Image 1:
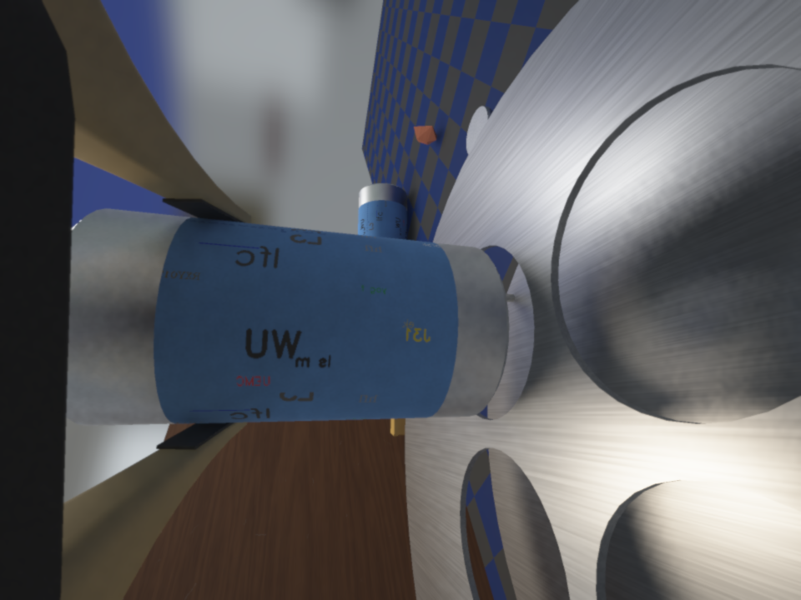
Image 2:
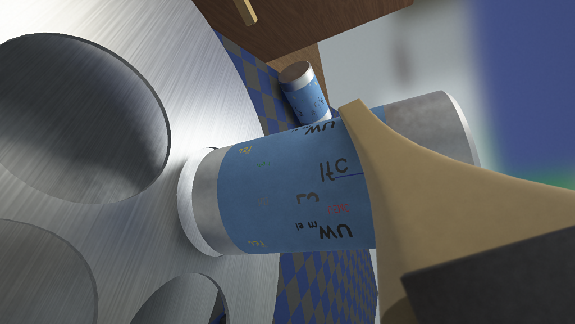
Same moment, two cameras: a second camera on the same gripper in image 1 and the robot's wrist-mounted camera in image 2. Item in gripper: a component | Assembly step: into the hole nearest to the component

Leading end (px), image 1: (467, 330)
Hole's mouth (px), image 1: (482, 330)
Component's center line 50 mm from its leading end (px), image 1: (336, 324)
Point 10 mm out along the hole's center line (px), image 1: (459, 329)
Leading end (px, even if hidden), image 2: (229, 199)
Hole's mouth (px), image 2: (220, 199)
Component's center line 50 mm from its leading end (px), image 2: (304, 188)
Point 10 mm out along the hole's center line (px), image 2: (233, 197)
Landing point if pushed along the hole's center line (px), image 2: (219, 201)
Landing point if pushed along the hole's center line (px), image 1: (484, 330)

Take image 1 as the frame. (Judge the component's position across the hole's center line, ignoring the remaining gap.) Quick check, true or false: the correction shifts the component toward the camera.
False

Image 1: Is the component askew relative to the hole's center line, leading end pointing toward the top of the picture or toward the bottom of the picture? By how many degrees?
0 degrees

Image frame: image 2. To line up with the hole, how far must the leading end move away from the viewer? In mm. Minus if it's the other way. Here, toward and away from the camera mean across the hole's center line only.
1.1

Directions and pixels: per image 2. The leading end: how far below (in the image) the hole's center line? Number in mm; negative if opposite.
1.1

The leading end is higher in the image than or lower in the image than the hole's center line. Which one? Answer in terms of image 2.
Lower
